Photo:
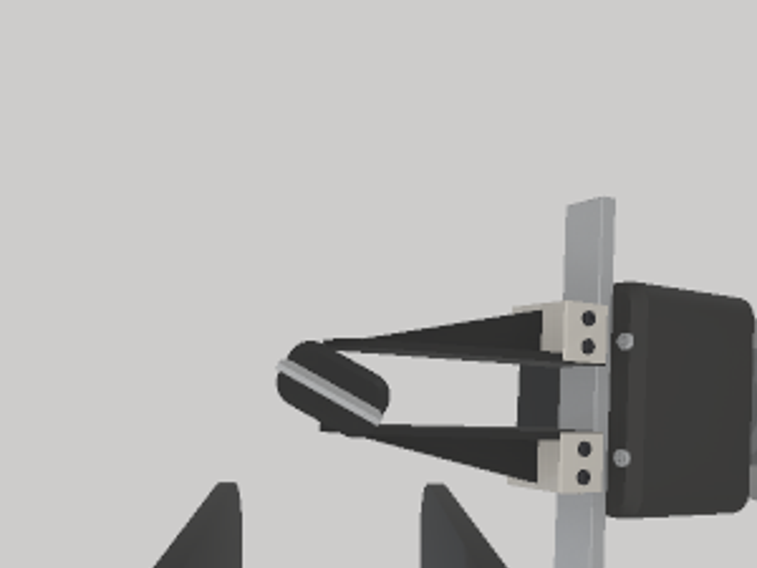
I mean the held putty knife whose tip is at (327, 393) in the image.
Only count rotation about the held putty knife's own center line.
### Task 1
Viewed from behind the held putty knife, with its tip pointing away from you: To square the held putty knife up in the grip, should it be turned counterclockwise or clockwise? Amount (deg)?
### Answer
27° clockwise
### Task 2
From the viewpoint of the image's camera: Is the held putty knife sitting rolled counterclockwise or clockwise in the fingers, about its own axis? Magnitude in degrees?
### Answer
27° clockwise
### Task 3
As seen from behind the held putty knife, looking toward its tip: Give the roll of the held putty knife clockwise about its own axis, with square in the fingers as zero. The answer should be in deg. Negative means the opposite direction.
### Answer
-27
